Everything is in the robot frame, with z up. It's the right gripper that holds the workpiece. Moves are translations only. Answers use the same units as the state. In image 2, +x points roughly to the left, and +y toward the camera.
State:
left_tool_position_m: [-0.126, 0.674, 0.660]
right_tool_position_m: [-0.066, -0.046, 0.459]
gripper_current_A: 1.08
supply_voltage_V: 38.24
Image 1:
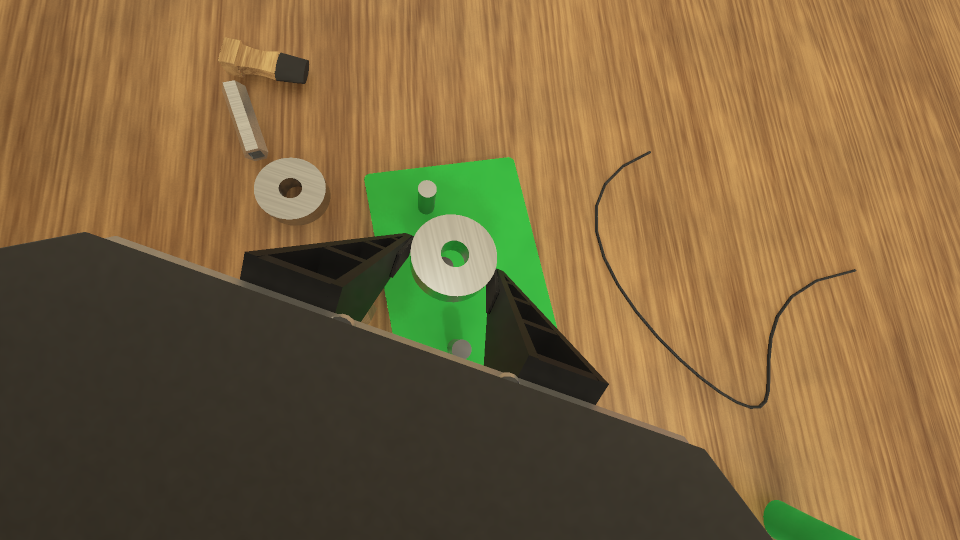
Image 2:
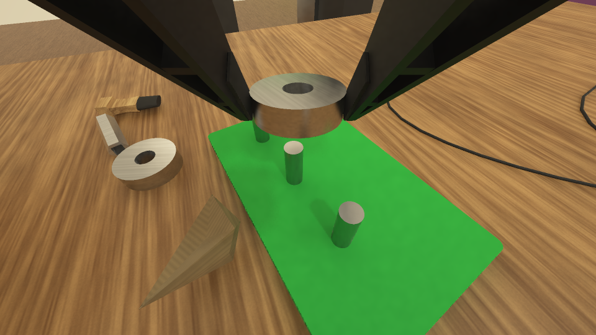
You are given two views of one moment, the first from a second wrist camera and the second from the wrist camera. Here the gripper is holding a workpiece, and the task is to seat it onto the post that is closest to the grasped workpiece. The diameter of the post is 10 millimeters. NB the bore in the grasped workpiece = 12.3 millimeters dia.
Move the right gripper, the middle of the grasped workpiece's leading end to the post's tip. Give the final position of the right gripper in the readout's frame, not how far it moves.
[-0.063, -0.048, 0.438]
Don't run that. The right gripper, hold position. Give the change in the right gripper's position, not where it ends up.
[0.000, 0.000, 0.000]
